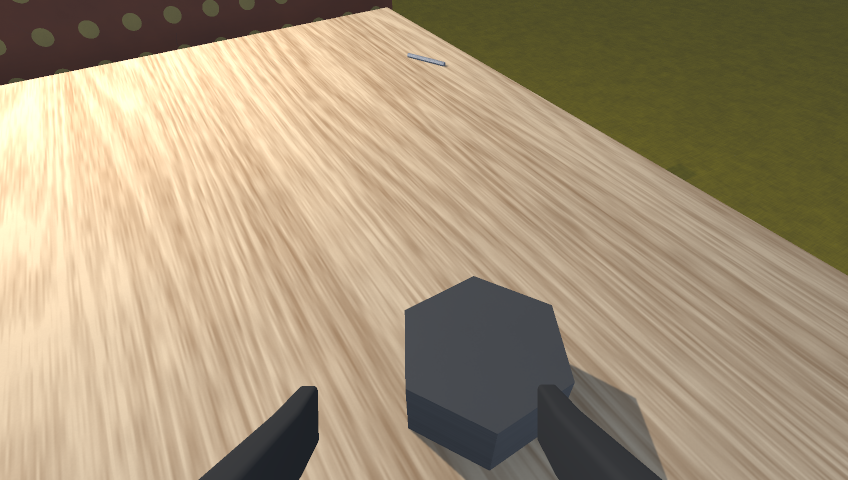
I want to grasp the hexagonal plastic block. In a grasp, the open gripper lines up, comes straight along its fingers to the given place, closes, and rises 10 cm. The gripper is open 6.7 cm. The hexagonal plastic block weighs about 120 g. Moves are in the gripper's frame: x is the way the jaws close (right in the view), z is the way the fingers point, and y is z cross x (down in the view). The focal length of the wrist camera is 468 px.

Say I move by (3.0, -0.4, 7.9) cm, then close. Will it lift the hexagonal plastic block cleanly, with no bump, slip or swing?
No
